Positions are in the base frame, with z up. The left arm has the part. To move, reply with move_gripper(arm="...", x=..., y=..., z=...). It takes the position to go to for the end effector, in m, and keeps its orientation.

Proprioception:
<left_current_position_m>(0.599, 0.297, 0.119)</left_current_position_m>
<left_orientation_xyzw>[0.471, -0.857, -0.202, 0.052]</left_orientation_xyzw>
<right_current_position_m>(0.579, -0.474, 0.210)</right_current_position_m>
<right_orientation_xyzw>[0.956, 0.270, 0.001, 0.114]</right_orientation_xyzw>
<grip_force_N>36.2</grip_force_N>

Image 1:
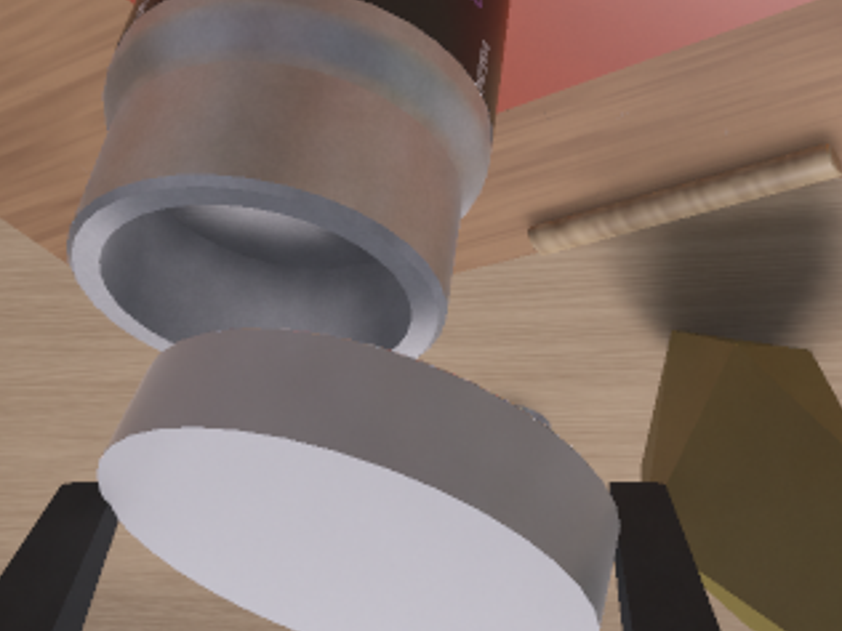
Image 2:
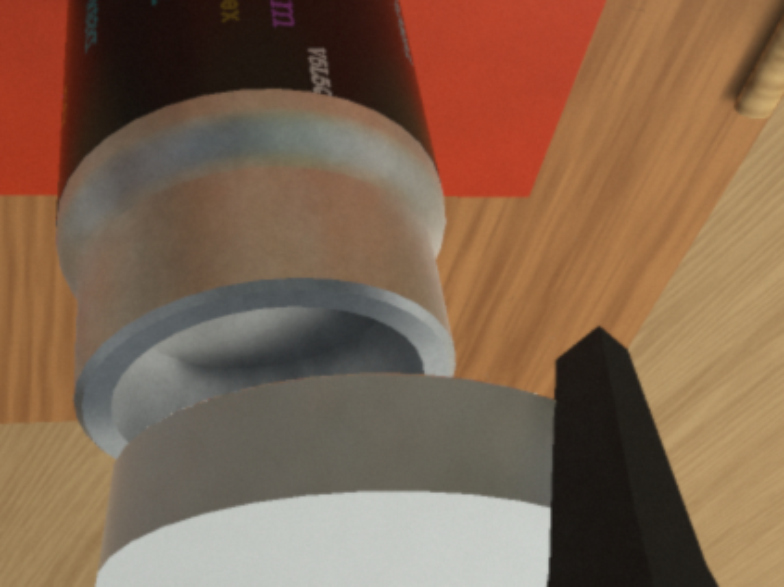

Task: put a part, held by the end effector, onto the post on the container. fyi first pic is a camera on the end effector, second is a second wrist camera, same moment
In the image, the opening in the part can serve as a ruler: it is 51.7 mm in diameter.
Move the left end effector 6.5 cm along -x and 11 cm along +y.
move_gripper(arm="left", x=0.534, y=0.407, z=0.119)
